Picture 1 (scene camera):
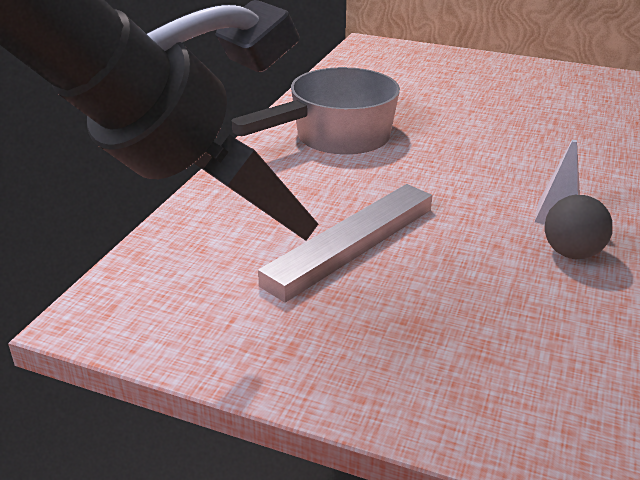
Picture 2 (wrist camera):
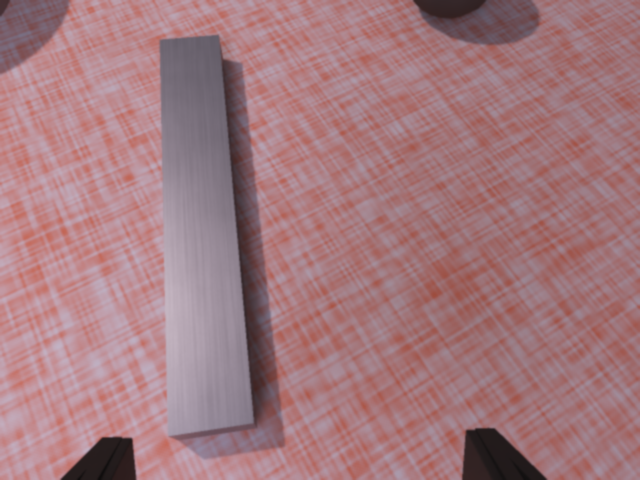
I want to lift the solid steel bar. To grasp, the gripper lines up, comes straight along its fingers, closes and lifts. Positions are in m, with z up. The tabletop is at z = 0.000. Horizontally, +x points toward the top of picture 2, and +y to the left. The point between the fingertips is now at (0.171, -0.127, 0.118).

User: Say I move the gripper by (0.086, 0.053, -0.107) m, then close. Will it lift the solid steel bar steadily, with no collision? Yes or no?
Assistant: No

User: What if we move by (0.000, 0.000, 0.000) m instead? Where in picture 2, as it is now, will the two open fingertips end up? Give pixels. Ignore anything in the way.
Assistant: (136, 467) and (462, 458)

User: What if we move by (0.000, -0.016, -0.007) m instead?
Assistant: (212, 468) and (519, 460)

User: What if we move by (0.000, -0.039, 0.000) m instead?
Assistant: (308, 467) and (627, 459)

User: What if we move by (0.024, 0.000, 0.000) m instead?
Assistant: (151, 363) and (451, 357)

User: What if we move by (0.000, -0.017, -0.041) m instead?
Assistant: (231, 473) and (478, 466)

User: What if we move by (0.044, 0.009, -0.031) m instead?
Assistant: (156, 319) and (391, 315)
